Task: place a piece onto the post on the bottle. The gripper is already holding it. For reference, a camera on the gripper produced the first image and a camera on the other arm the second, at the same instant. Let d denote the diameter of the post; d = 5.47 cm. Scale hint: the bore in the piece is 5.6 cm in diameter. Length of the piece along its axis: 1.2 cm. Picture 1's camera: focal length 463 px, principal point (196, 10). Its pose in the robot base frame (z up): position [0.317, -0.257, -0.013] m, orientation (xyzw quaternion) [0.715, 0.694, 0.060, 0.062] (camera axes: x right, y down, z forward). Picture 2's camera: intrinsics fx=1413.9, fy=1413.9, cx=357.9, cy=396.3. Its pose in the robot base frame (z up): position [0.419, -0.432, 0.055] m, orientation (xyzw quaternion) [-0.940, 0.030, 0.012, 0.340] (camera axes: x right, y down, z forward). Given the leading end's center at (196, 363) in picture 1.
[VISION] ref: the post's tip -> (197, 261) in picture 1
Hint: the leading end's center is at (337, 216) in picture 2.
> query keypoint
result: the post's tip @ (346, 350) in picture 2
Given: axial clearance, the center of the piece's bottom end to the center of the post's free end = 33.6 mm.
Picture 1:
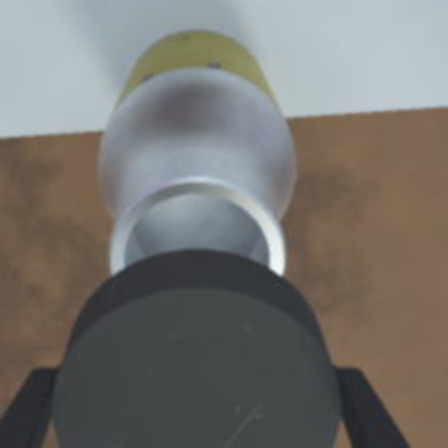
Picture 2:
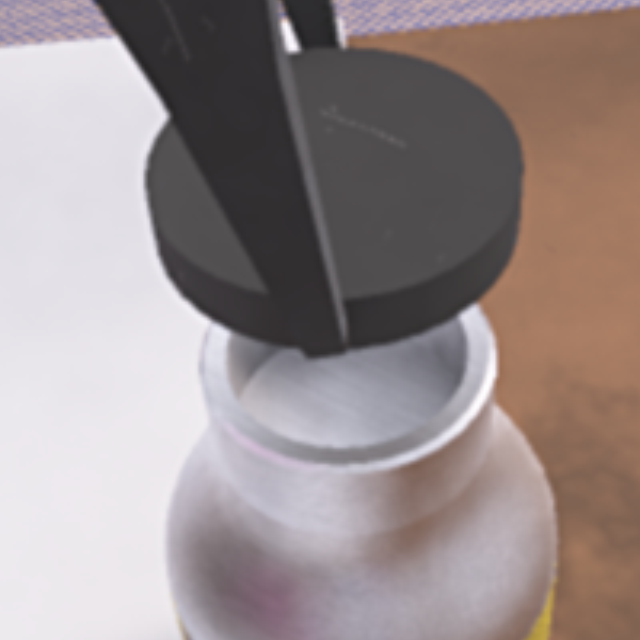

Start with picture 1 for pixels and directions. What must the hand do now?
It's lined up and straight, so guide it straight on.
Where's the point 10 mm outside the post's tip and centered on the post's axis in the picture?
(197, 286)
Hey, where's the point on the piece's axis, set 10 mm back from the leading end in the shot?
(196, 406)
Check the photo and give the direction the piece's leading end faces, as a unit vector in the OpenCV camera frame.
[0.00, -0.18, 0.98]
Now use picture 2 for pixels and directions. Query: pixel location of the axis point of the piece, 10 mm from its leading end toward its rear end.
(334, 170)
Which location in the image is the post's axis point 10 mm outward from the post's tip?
(343, 313)
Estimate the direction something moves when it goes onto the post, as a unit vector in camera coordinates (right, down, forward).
[0.04, 0.64, 0.77]
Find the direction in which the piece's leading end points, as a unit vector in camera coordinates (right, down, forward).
[0.04, 0.64, 0.77]
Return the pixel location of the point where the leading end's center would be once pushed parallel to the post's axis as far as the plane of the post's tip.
(347, 351)
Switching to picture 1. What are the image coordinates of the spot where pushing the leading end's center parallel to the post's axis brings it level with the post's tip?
(196, 261)
